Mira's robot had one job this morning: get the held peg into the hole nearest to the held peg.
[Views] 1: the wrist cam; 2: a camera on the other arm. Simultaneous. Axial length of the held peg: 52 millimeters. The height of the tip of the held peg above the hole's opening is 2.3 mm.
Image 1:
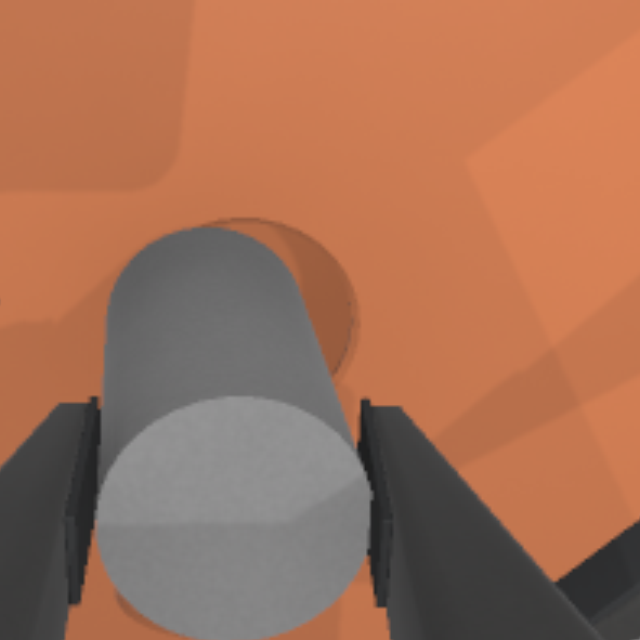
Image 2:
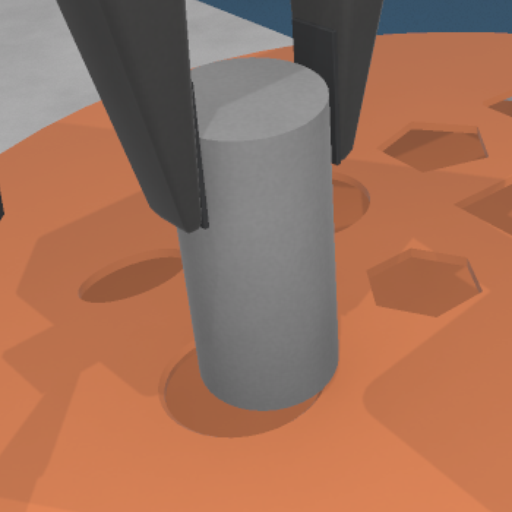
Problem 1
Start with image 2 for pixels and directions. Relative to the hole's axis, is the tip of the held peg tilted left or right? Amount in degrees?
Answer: 1 deg left
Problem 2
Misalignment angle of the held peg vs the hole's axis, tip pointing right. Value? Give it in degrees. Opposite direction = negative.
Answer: -1
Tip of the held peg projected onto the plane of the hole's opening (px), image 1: [205, 315]
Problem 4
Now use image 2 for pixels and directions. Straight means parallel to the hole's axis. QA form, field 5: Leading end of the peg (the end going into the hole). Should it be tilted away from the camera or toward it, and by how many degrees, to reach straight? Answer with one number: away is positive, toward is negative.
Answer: -6°
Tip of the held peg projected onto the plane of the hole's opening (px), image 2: [270, 367]
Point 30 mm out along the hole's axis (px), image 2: [221, 229]
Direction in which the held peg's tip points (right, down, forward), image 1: [-0.09, -0.42, 0.90]
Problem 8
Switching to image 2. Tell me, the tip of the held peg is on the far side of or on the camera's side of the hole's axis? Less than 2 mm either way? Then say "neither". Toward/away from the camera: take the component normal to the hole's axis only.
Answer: neither
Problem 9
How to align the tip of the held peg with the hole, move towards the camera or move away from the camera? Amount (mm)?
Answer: 1 mm towards
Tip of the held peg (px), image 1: [206, 323]
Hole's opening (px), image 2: [243, 376]
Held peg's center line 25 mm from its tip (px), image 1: [218, 404]
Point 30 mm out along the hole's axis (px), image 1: [252, 451]
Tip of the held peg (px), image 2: [269, 357]
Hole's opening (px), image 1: [242, 329]
